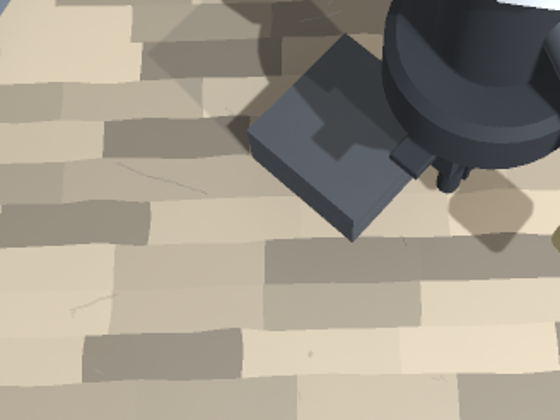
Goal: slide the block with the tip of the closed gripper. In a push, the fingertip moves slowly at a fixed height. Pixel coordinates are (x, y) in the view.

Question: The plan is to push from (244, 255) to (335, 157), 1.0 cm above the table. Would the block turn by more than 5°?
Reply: No
